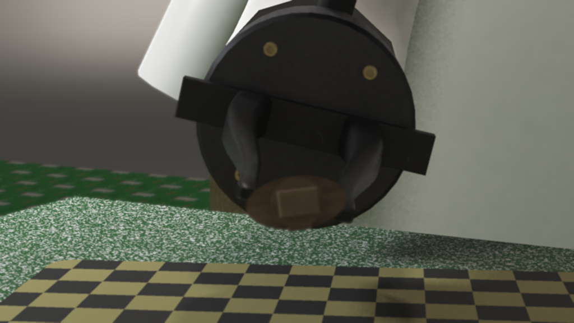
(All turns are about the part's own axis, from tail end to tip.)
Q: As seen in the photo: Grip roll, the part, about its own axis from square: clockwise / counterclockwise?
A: Counterclockwise
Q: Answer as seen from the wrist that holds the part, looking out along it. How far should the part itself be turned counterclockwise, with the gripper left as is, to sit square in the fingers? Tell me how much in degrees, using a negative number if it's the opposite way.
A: 20
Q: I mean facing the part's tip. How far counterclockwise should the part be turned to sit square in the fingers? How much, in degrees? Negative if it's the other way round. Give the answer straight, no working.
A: -20
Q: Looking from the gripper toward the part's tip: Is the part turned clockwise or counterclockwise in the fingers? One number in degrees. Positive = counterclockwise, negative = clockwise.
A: -20
